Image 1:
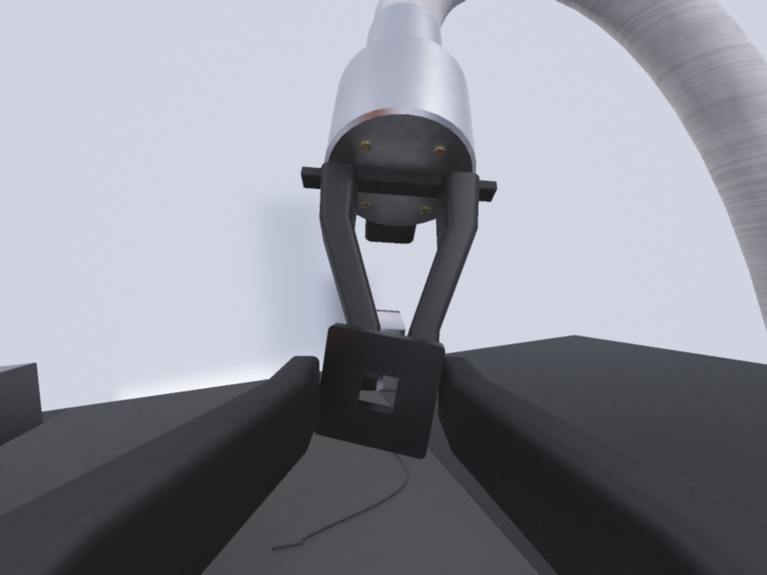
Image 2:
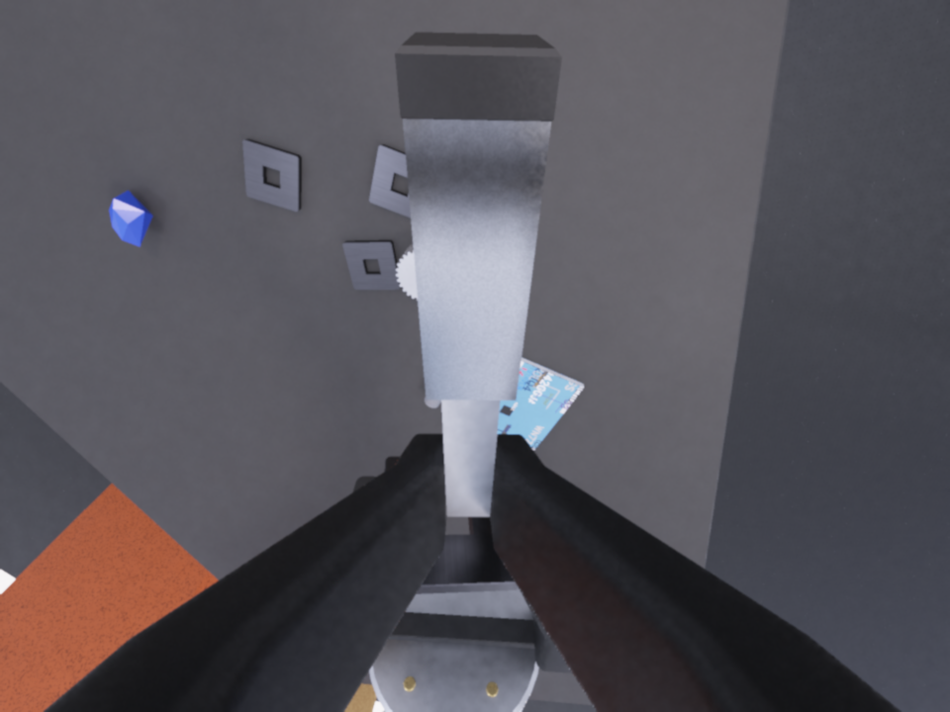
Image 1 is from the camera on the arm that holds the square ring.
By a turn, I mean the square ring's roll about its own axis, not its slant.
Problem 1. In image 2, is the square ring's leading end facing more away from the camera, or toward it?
Toward
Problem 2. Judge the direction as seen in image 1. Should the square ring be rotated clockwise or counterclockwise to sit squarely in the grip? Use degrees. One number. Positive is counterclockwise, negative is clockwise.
+9
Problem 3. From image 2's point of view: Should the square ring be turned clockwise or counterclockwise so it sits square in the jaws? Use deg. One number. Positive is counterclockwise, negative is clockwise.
-9
